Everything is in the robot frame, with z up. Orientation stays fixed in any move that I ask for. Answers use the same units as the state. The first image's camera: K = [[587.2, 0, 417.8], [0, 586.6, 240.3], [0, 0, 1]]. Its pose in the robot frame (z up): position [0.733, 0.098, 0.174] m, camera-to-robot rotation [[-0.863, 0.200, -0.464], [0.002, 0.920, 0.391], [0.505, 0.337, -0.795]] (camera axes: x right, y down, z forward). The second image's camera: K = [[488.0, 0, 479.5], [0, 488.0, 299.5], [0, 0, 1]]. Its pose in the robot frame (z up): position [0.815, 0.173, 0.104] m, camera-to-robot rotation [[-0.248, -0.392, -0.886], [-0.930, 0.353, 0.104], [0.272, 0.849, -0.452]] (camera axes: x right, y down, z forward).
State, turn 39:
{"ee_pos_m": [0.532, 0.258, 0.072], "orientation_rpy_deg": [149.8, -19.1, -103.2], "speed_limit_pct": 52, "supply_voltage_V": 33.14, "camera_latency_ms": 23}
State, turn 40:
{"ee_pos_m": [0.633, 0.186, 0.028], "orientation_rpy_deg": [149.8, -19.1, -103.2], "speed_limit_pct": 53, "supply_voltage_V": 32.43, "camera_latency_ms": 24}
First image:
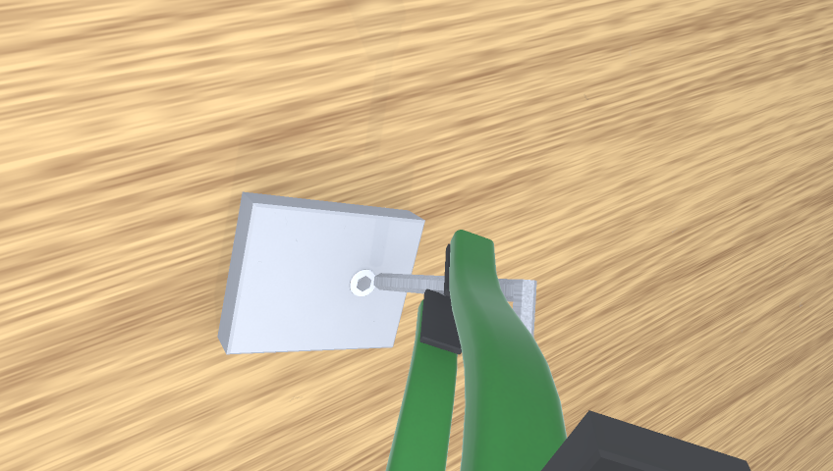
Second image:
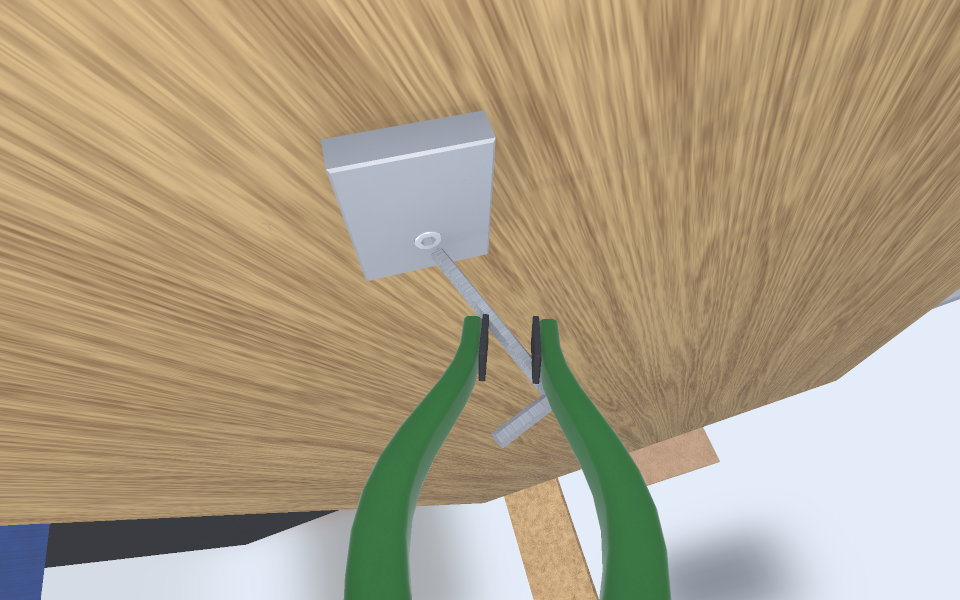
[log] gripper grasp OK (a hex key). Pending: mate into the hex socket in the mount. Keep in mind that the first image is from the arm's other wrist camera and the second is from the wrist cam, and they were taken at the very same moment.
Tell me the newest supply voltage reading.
32.43 V
